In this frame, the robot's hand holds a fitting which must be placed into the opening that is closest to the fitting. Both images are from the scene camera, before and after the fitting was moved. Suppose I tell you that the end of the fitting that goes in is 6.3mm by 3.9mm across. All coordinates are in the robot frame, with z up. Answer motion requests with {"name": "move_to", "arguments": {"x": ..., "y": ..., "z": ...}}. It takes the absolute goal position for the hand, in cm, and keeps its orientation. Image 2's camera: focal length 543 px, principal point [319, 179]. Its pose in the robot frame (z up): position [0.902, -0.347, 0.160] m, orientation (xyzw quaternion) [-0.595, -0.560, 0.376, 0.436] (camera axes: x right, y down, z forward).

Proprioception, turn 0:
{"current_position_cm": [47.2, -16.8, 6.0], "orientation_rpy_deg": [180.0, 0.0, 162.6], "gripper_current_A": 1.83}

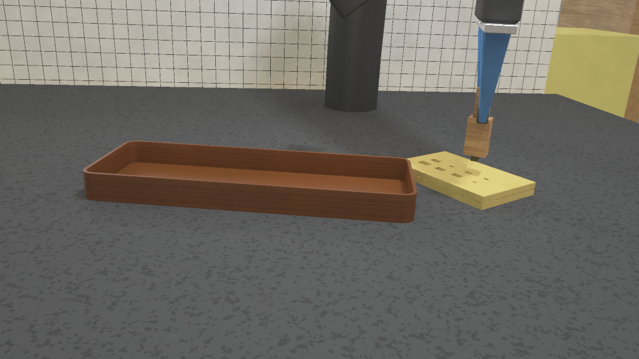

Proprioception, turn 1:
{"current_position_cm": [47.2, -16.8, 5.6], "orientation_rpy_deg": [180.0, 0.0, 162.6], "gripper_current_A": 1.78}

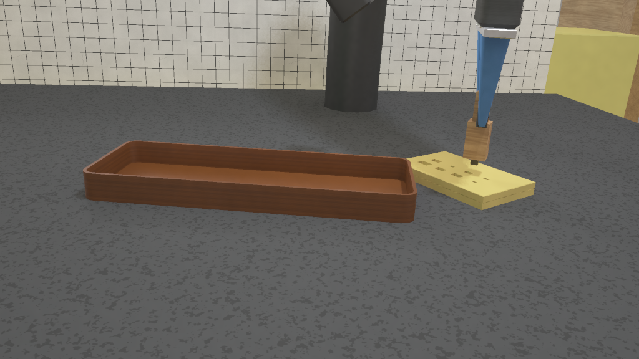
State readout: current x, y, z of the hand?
[47.2, -16.8, 5.6]

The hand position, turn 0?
[47.2, -16.8, 6.0]

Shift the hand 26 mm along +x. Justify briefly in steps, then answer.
Now at [47.2, -16.8, 5.6]
Move by [2.6, 0.0, 0.0]
x: 47.2 + 2.6 = 49.8
y: -16.8 + 0.0 = -16.8
z: 5.6 + 0.0 = 5.6
Answer: {"name": "move_to", "arguments": {"x": 49.8, "y": -16.8, "z": 5.6}}
